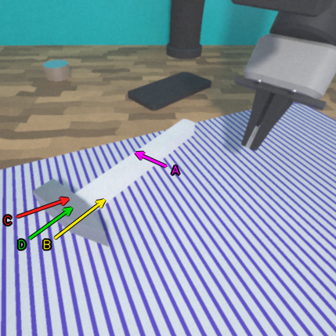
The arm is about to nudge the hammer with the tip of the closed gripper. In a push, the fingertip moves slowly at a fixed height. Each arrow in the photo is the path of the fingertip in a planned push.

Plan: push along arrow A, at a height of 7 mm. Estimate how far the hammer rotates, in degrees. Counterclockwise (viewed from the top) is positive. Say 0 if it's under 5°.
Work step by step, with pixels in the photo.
The push goes from (165, 166) to (136, 153).
In the photo, it goes mostly left.
The center of mass is at (80, 201).
The push's line passes above the center of mass.
Pushing left, above the center of mass, turns it counterclockwise.
Answer: 19
